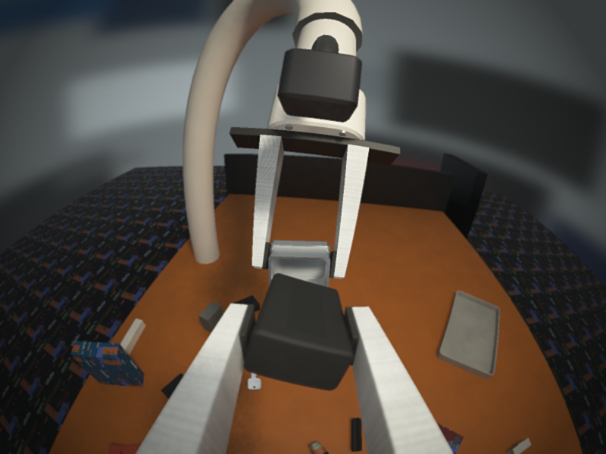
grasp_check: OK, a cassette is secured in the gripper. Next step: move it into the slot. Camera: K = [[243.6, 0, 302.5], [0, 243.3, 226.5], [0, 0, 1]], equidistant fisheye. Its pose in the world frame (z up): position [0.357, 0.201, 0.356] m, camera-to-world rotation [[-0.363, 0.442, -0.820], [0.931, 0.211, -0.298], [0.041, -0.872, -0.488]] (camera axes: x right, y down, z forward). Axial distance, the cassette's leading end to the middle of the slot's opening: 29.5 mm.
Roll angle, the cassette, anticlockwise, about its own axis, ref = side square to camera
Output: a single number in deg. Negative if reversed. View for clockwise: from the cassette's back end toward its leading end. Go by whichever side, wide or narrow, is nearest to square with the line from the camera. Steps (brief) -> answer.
Across its leading end, its midline runs from [271, 288] to [331, 305]
Square to the camera, that would run from [270, 295] to [332, 299]
So it's rolled about 13° clockwise
So: -13
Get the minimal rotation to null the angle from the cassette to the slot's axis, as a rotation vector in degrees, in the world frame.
[-2, 4, 1]
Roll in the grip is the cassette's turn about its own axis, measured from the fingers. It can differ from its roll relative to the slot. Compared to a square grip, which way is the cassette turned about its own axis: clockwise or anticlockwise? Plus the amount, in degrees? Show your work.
Across its leading end, its midline runs from [271, 288] to [331, 305]
Square in the fingers, that would run from [270, 296] to [333, 298]
So it's rolled about 16° clockwise
So: clockwise, 16 degrees
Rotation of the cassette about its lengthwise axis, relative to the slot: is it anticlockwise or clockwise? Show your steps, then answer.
Across its leading end, its midline runs from [271, 288] to [331, 305]
Matched to the slot, that would run from [270, 296] to [333, 298]
So it's rolled about 15° clockwise
So: clockwise
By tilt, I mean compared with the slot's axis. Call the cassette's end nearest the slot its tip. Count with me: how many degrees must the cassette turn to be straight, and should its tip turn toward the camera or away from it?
5 degrees, toward the camera.
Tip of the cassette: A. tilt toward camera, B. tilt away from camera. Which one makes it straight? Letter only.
A
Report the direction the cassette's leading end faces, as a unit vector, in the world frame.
[-0.90, -0.31, -0.32]
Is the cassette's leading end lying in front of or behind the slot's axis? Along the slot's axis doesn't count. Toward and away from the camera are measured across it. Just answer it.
in front
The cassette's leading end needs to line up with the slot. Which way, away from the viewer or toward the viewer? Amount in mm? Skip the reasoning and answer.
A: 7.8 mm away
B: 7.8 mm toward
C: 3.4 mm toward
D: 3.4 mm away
D
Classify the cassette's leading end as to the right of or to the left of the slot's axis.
right
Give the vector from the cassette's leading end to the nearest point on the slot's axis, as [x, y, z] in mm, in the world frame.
[1.4, -1.5, -3.3]
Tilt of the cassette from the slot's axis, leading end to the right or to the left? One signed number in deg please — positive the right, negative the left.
1
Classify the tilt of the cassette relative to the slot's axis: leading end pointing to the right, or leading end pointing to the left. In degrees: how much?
right, 1 degree
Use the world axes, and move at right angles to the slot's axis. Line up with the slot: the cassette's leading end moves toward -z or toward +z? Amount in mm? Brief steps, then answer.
Move to the right ≈ -1.9 mm, along [-0.34, 0.94, 0.00]
Move away from the viewer ≈ 3.4 mm, along [0.23, 0.08, -0.97]
z: -1.9 × 0.0 + 3.4 × -0.97 = -3.3 mm
So: -z, 3.3 mm
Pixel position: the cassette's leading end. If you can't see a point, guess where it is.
[301, 297]
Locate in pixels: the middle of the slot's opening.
[299, 275]
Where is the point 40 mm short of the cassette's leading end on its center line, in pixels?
[297, 355]
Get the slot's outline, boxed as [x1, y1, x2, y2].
[270, 258, 328, 290]
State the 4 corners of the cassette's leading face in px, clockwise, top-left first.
[276, 273], [337, 290], [325, 319], [267, 303]
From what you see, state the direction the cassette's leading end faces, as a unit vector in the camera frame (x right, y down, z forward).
[0.03, -0.18, 0.98]
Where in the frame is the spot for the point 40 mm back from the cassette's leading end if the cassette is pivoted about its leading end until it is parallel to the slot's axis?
[299, 363]
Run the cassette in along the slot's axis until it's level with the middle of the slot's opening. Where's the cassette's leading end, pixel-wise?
[302, 269]
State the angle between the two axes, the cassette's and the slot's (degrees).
5 degrees
